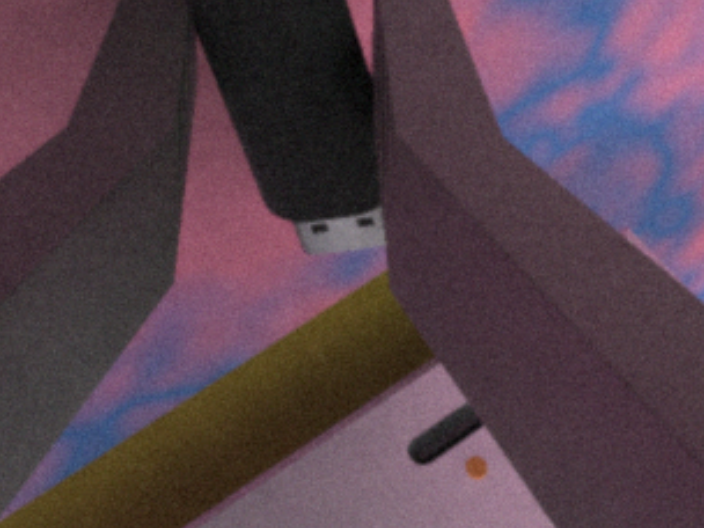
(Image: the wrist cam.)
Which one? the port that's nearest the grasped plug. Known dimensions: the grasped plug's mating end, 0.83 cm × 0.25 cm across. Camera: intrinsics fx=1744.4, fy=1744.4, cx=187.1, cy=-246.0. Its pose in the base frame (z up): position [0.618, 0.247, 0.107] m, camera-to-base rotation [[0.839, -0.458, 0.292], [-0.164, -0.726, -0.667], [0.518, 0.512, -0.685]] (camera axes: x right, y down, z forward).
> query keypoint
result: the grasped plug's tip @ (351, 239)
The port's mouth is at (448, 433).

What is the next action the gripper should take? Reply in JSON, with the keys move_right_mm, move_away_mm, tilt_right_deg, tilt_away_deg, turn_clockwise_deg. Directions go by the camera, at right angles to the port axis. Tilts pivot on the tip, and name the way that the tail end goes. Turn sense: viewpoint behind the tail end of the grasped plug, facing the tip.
{"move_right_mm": 6.5, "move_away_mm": 0.9, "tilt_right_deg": 9, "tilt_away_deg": -6, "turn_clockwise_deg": -34}

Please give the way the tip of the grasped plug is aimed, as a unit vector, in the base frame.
[0.04, -0.98, 0.17]

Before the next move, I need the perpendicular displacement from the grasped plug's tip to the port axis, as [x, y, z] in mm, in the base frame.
[6.0, -0.2, 2.6]

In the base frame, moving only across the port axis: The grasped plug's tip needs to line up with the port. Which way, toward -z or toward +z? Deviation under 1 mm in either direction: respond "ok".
+z

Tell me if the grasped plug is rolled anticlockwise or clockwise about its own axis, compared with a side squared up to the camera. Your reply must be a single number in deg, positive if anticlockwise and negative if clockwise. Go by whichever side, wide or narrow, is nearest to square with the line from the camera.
-15.3

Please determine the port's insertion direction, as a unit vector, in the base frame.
[-0.03, -1.00, 0.00]

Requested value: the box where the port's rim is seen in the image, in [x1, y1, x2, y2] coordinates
[408, 401, 487, 465]

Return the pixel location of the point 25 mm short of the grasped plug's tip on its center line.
(272, 18)

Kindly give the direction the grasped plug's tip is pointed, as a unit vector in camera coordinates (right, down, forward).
[0.28, 0.79, 0.55]

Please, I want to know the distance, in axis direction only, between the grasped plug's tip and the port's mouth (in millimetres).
34.4 mm

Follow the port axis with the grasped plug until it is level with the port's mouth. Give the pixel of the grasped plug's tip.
(379, 446)

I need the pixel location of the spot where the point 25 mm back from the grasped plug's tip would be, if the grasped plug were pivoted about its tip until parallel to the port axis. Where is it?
(326, 40)
